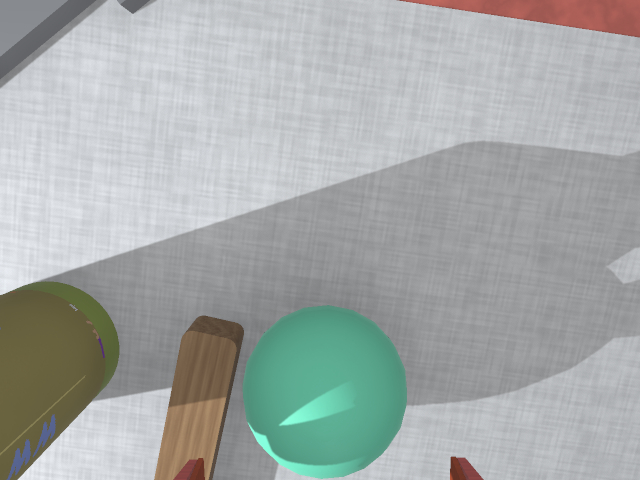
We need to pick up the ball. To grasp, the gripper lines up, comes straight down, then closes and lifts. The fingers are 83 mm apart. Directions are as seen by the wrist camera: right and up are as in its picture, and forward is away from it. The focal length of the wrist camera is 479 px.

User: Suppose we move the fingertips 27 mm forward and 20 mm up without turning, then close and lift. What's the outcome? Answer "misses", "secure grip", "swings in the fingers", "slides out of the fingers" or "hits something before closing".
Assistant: secure grip

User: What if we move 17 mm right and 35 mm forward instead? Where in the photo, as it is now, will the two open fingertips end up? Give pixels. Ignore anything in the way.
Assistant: [266, 433] and [467, 431]
